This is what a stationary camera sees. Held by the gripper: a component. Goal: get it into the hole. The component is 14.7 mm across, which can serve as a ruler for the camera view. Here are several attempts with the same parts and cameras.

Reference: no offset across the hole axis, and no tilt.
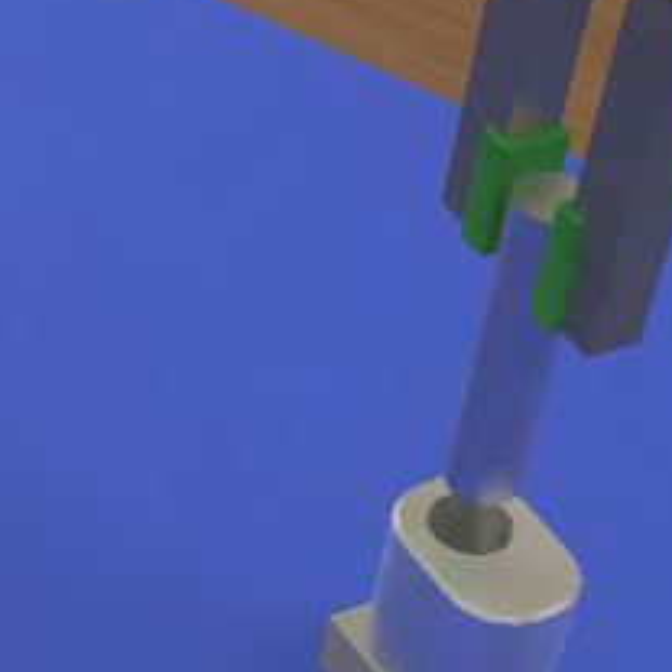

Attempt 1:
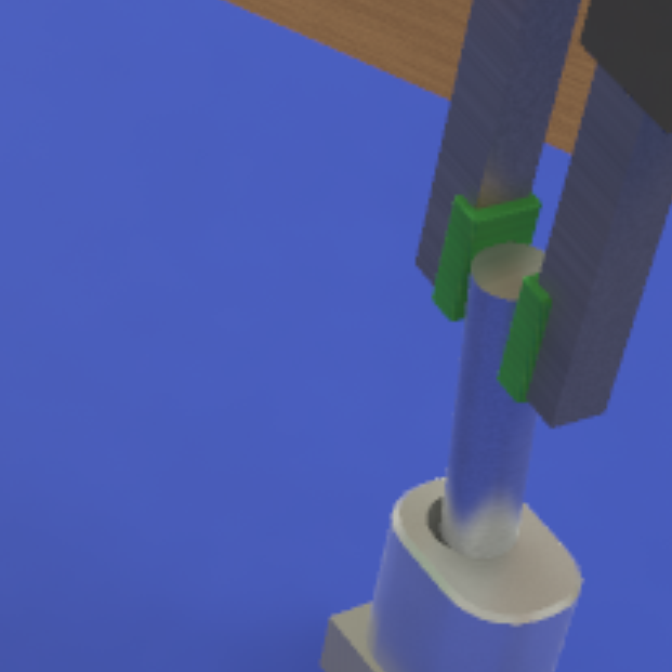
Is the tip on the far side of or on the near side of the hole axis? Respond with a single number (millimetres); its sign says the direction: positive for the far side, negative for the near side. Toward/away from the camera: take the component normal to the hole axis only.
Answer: -2.1

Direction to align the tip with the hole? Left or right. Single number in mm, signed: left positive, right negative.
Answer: 1.9

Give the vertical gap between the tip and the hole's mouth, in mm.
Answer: 1.0
